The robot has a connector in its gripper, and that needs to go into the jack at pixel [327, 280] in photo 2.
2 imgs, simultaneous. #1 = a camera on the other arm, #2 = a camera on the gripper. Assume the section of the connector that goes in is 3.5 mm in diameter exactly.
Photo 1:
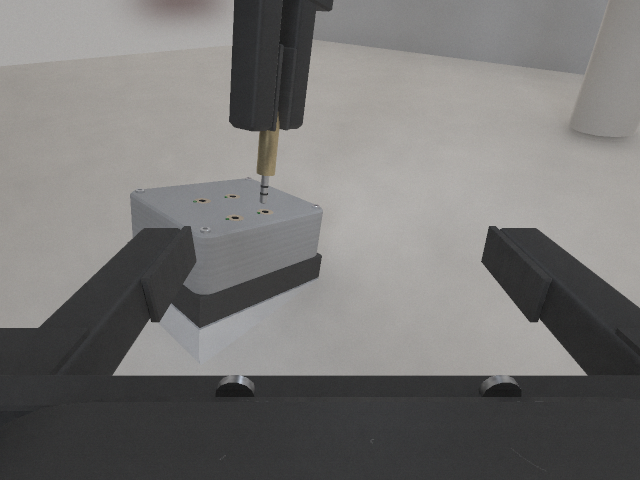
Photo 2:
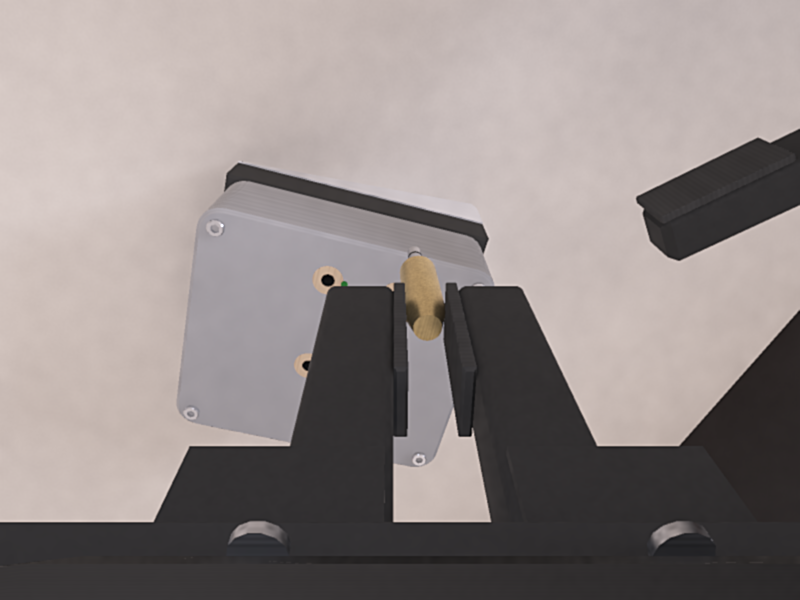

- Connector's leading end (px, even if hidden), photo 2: [414, 252]
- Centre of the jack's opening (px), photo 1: [265, 211]
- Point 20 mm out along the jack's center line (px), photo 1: [268, 175]
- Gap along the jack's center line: 13.9 mm
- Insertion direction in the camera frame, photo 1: [-0.14, 0.91, 0.39]
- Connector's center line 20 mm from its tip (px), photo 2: [419, 282]
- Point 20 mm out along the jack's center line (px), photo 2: [319, 312]
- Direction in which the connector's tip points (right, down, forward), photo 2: [-0.03, -0.42, 0.91]
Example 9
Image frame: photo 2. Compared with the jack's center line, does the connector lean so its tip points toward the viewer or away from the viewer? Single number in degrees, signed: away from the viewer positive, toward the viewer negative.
+1
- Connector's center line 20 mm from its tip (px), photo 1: [266, 160]
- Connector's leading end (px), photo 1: [263, 202]
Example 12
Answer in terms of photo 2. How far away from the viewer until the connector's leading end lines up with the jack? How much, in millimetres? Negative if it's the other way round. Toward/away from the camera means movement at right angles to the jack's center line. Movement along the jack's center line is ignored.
+16.4
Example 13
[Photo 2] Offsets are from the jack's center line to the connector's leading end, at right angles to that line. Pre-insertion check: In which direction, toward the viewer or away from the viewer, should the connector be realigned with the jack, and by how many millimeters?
Away from the viewer, 16.4 mm
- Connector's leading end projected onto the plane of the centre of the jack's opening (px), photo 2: [412, 234]
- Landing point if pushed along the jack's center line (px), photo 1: [260, 230]
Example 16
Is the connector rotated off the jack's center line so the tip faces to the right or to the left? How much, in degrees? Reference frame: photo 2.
1° left
